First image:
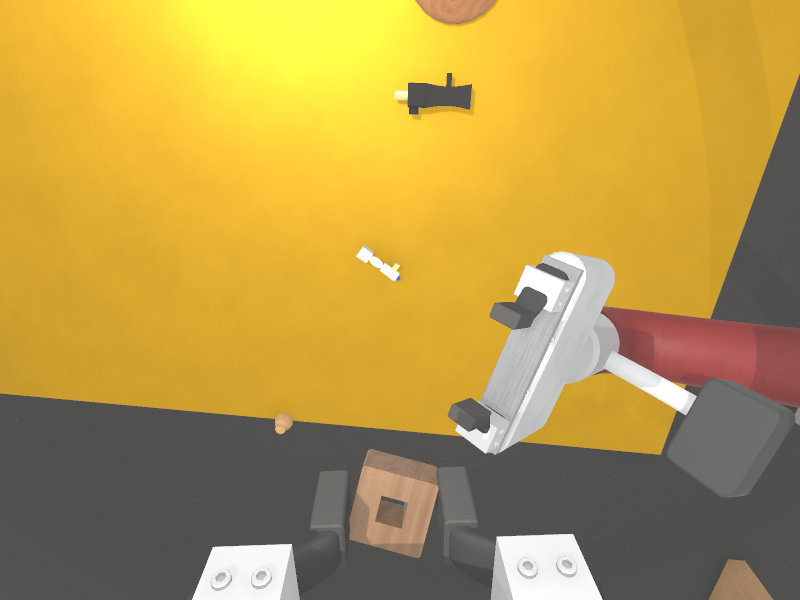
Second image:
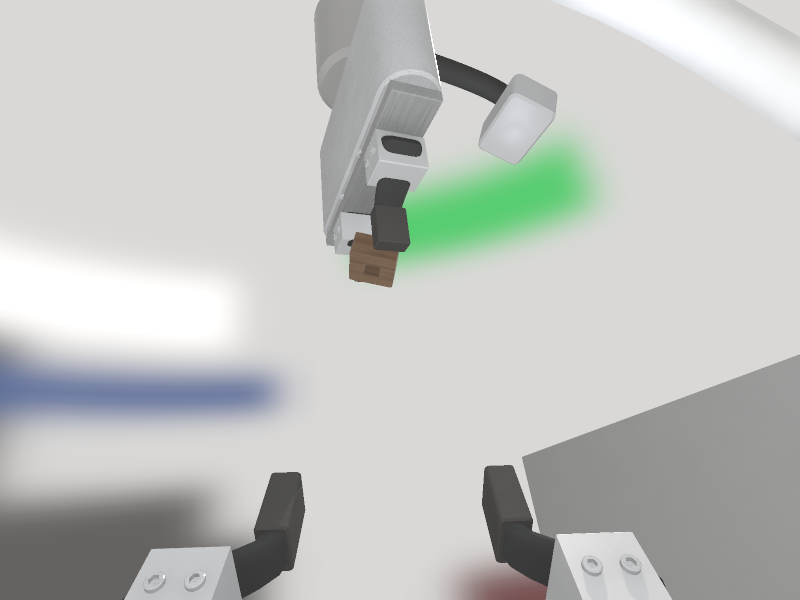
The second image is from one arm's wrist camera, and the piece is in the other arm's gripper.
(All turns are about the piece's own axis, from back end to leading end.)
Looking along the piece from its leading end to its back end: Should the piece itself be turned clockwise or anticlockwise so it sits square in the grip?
Clockwise

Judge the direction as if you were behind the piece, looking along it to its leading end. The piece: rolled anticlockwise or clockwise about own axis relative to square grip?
Clockwise

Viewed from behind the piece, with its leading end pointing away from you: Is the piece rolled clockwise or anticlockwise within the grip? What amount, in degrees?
15° clockwise

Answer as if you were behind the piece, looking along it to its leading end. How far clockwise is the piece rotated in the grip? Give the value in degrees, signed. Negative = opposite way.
15
